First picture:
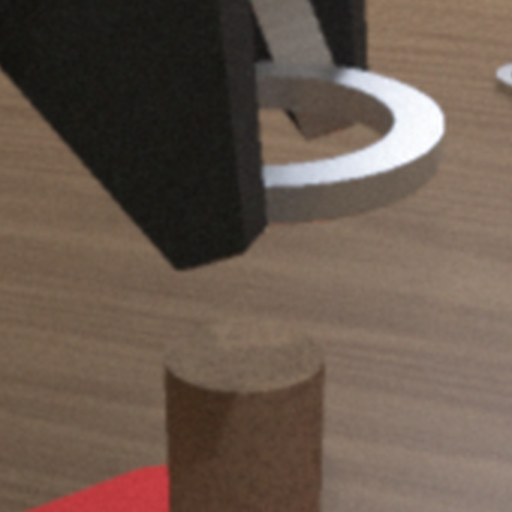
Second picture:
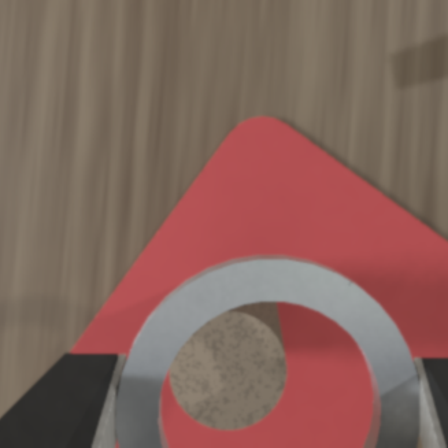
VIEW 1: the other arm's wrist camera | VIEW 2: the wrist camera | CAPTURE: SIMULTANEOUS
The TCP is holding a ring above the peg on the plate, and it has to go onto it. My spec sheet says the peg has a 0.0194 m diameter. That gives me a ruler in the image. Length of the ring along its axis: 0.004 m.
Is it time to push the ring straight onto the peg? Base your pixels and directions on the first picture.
No. Tilt the ring's rear end 3.3° away from the camera, pivoting on its leading end. Shift the ring 6.9 mm away from the camera. Then push it straight on.
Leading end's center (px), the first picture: x=268, y=153
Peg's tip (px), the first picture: x=244, y=353
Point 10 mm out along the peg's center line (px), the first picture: x=244, y=277
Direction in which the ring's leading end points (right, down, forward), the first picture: [0.01, 0.85, 0.52]
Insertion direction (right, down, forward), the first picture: [-0.01, 0.88, 0.47]
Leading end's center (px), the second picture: x=267, y=401
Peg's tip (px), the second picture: x=228, y=370
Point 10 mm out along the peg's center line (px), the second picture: x=226, y=390
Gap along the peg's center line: 27.6 mm
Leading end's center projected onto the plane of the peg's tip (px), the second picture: x=264, y=343
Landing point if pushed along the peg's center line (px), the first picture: x=266, y=380
